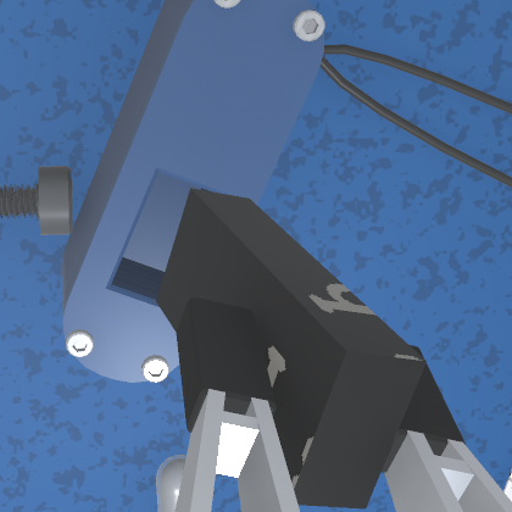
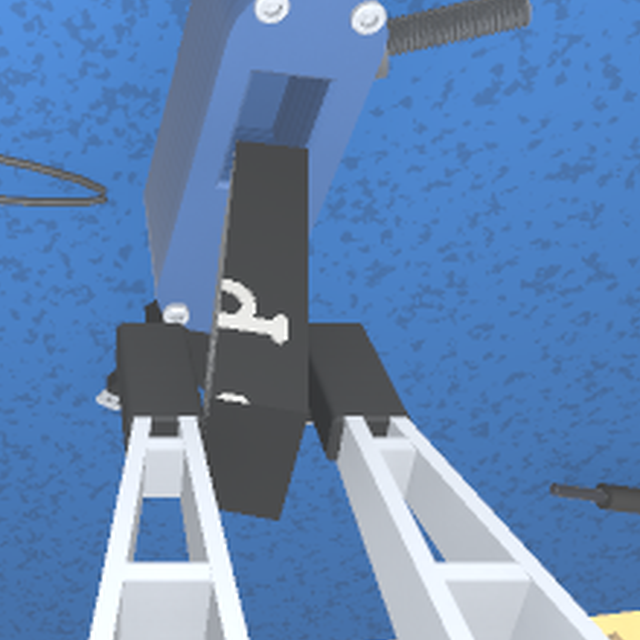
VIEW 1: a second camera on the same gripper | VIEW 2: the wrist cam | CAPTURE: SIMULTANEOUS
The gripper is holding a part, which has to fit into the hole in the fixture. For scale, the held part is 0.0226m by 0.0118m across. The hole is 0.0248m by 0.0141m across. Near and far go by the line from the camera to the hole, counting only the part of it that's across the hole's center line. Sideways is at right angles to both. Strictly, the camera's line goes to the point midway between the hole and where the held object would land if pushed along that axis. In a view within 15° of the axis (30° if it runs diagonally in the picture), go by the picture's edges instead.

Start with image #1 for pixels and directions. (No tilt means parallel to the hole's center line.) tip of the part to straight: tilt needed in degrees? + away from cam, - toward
+9°
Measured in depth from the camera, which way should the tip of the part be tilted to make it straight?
Away from the camera
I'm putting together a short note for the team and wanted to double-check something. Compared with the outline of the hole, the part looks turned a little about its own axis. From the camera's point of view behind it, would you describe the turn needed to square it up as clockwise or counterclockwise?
Clockwise
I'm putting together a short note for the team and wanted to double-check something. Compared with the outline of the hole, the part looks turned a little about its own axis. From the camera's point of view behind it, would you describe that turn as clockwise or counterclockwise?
Counterclockwise
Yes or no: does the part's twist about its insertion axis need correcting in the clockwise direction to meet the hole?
Yes
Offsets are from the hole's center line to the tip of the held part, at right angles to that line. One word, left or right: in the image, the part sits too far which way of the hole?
right
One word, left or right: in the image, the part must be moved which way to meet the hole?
left
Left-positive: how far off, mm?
-5 mm
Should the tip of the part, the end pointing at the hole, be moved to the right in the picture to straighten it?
Yes
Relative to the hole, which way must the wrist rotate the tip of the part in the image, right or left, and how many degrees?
Right, 9 degrees
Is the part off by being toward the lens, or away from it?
Toward the lens, 1 mm.
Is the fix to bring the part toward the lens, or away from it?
Away from the lens, 1 mm.
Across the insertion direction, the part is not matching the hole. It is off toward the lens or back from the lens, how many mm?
Toward the lens, 1 mm.
